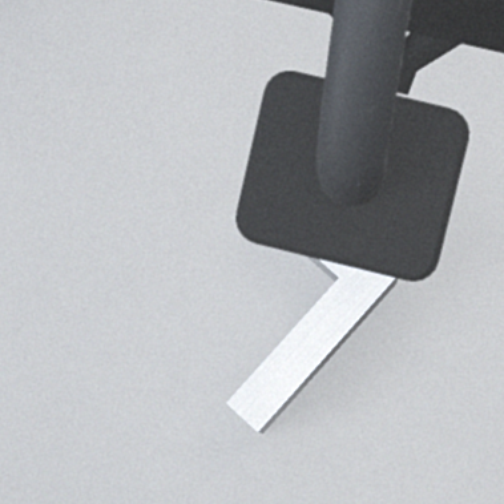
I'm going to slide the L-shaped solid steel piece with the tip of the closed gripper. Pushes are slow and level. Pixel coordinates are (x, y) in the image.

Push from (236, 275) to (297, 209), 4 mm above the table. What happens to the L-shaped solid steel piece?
It slides, and turns clockwise by about 20° (seen from above).
